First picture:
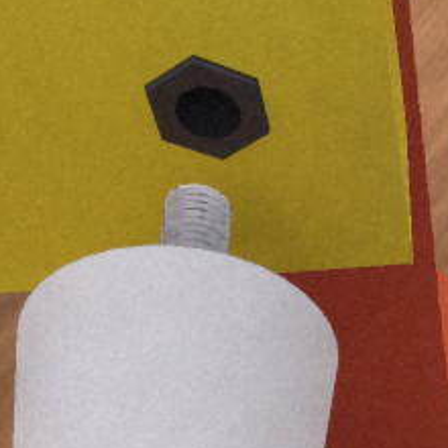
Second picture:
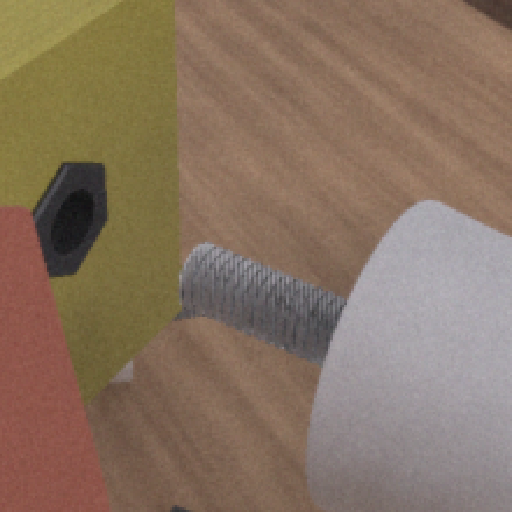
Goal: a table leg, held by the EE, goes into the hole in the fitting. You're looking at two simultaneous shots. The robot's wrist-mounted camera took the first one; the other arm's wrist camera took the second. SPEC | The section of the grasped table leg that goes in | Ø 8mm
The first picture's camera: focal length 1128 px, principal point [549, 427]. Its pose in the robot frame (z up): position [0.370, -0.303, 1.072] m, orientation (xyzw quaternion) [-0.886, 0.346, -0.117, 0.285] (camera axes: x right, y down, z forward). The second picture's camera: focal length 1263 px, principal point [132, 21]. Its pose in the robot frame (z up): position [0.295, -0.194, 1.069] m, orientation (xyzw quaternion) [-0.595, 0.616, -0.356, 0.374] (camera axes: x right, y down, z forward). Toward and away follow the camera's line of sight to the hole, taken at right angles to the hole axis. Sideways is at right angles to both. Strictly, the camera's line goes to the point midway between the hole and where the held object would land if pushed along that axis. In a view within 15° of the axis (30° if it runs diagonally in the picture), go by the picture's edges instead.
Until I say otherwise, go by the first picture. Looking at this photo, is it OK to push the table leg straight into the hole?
Yes. It's lined up and straight, so slide it straight in.
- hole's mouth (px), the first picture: [208, 113]
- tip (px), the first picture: [198, 207]
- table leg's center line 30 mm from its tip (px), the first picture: [178, 401]
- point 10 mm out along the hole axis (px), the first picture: [203, 164]
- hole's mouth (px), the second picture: [73, 222]
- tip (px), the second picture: [195, 273]
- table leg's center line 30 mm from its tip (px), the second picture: [442, 378]
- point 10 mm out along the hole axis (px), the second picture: [139, 250]
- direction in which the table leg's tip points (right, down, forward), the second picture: [-0.81, -0.25, 0.53]
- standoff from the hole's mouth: 17.8 mm
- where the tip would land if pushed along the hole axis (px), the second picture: [72, 222]
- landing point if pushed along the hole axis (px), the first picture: [208, 113]
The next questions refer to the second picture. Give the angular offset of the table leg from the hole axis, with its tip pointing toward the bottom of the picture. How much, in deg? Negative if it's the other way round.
0
